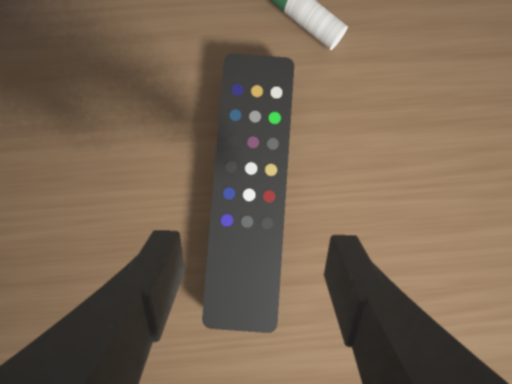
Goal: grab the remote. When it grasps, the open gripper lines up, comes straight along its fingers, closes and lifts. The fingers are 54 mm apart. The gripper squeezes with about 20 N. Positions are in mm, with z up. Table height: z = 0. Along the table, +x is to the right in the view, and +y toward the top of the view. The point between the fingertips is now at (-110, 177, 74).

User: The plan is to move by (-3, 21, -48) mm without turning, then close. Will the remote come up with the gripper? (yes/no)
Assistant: no

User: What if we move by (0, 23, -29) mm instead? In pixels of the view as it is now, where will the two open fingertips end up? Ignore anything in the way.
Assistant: (200, 196) and (309, 198)

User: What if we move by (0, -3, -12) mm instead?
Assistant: (189, 255) and (318, 259)

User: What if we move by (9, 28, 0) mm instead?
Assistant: (207, 179) and (348, 183)
